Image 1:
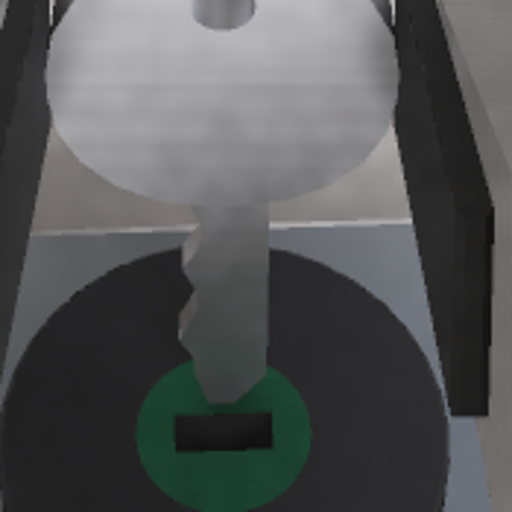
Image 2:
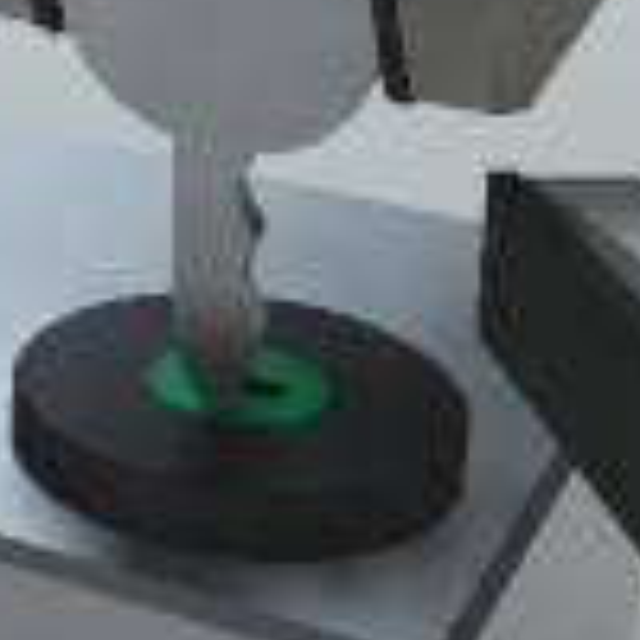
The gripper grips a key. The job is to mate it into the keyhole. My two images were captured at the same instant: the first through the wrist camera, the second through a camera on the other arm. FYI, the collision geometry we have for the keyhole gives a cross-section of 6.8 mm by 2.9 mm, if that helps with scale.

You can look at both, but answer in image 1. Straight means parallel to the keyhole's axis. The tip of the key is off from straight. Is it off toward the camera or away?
toward
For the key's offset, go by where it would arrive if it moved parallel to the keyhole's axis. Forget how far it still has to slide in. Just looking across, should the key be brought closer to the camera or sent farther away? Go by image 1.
closer
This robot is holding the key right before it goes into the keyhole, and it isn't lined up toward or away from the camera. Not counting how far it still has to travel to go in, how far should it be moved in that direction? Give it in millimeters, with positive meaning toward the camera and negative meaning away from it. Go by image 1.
+3 mm
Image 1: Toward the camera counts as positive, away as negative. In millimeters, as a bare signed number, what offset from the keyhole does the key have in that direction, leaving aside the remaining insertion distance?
-3
